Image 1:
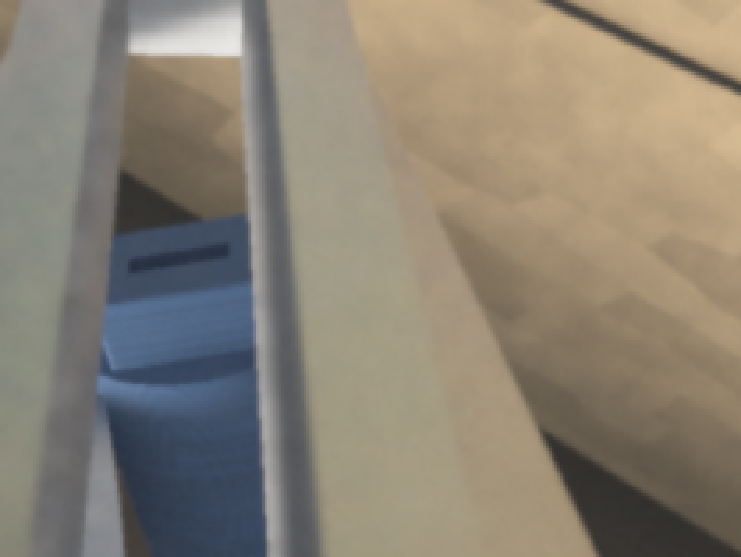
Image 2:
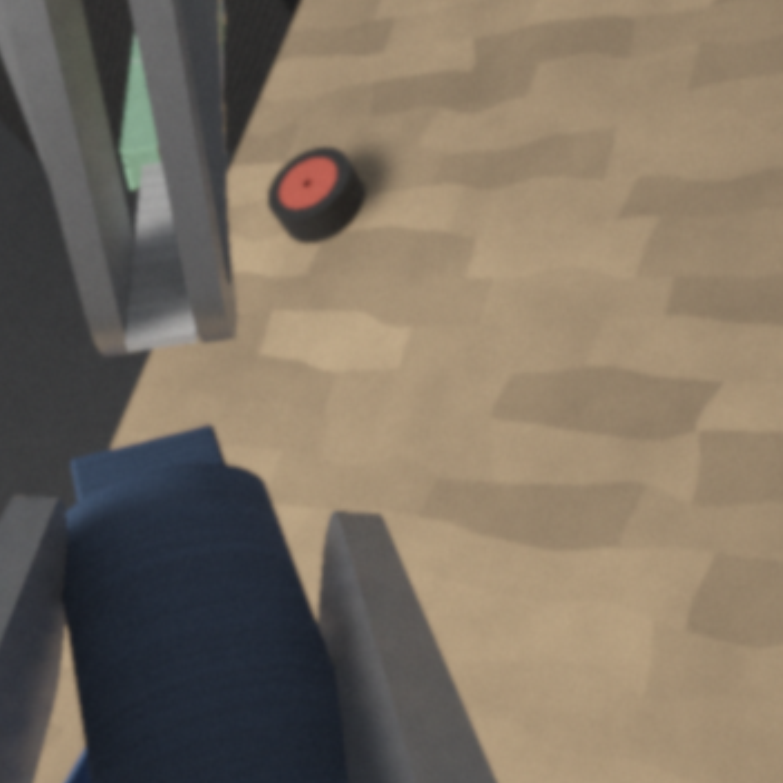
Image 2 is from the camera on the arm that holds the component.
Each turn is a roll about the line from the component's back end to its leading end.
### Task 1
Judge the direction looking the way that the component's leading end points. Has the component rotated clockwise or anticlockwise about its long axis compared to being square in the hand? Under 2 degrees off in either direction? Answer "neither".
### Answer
anticlockwise
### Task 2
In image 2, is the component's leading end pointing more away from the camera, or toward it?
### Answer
away
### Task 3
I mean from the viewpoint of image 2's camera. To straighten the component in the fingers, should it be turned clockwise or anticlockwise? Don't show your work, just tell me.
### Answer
clockwise
